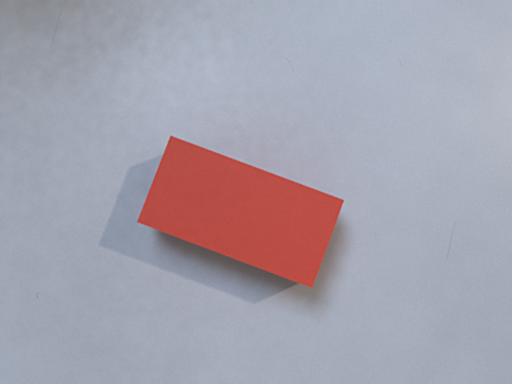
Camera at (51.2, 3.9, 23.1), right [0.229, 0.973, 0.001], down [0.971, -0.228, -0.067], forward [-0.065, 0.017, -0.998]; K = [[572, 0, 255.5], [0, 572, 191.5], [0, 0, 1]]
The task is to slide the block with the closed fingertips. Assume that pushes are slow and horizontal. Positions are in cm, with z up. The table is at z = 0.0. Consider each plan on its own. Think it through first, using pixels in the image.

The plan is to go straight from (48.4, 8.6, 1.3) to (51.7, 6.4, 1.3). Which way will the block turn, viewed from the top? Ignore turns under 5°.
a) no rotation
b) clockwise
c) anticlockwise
Center of mass: (241, 212)
Path: (356, 131) to (321, 226)
Looking along the push, its line passes 3.0 cm left of the center of mass.
Pushing on the left turns it clockwise.
Answer: b

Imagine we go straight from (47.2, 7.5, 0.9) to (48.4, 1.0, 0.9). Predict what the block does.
Center of mass: (241, 212)
Path: (320, 110) to (164, 177)
Looking along the push, its line passes 2.4 cm right of the center of mass.
Pushing on the right turns it counterclockwise.
Answer: It slides, and turns counterclockwise by about 30° (seen from above).

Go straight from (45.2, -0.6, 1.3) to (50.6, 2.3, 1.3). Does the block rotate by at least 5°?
Center of mass: (241, 212)
Path: (105, 105) to (209, 223)
Looking along the push, its line passes 1.2 cm right of the center of mass.
Pushing on the right turns it counterclockwise.
Answer: Yes

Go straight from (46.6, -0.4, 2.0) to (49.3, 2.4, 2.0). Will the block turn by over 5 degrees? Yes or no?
Center of mass: (241, 212)
Path: (114, 136) to (203, 188)
Looking along the push, its line passes 0.1 cm left of the center of mass.
That leaves almost no lever to turn it.
Answer: No

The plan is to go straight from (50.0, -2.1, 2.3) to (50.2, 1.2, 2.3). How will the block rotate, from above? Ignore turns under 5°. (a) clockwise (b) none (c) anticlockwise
Center of mass: (241, 212)
Path: (84, 236) to (174, 221)
Looking along the push, its line passes 0.1 cm left of the center of mass.
That leaves almost no lever to turn it.
Answer: b
